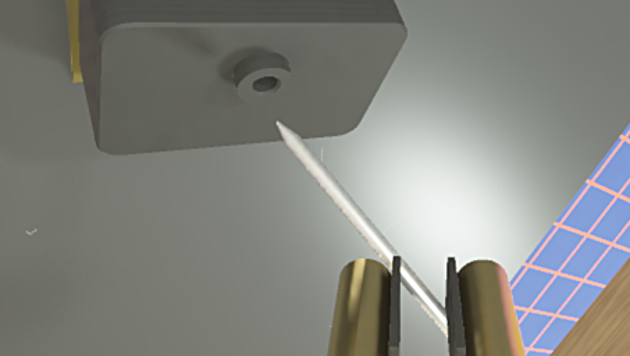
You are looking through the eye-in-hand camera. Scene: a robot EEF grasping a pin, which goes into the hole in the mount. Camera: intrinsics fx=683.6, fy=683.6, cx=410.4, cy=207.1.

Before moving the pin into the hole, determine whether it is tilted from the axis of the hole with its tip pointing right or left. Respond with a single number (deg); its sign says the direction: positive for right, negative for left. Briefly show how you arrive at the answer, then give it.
Tip at (277, 121)
50 mm back along its center line: (398, 266)
If it were straight, that would be at (333, 294)
The difference has a component of 72.8 px right
At about 4.03 px/mm, that's 72.8 / 4.03 = 18.1 mm
Its rear end leans asin(18.1 / 50) = 21° that way, so its tip points left
Final answer: -21

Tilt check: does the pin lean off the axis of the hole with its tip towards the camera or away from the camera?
towards
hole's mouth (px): (265, 86)
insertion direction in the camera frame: [-0.34, -0.87, 0.36]
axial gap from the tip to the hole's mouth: 11.7 mm
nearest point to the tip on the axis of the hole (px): (277, 121)
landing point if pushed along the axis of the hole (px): (265, 86)
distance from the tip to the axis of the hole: 0.2 mm
